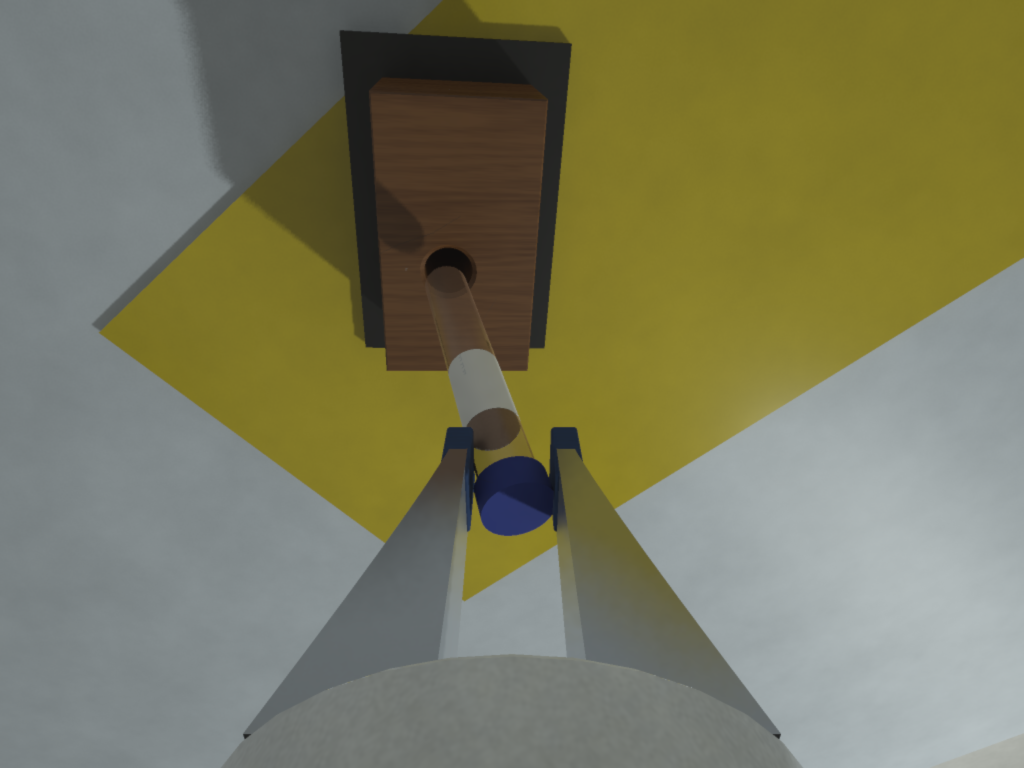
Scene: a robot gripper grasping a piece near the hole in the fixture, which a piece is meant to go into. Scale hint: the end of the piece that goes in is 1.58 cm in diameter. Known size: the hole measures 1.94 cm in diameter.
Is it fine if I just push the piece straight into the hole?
No. Swing the piece's back end 9° left and 6° toward the camera, pivoting on its tip. Then slide it straight in.
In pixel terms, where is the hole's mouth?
(448, 272)
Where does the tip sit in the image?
(445, 283)
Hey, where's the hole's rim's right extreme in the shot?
(472, 272)
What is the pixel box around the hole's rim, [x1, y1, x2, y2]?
[424, 249, 472, 294]
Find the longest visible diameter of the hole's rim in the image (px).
48 px
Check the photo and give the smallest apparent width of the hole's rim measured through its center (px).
45 px
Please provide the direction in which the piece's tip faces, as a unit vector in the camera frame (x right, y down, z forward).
[-0.24, -0.60, 0.76]
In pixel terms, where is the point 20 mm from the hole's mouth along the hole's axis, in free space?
(448, 291)
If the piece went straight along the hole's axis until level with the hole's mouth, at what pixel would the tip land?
(445, 271)
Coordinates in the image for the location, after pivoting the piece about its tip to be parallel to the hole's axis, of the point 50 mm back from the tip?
(444, 344)
